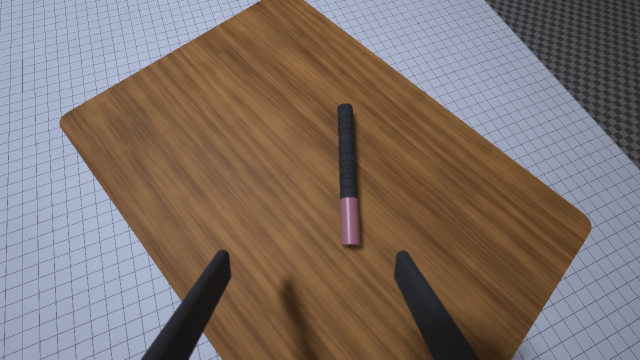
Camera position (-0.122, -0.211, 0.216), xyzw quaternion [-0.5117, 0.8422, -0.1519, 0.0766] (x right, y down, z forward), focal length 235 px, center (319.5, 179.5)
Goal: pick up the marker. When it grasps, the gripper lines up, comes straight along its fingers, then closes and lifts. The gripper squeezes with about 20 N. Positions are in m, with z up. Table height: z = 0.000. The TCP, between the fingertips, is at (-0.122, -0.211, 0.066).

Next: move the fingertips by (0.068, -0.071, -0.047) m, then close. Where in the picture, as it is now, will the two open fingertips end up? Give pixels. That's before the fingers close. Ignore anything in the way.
(294, 156) and (400, 157)

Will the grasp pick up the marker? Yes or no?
No
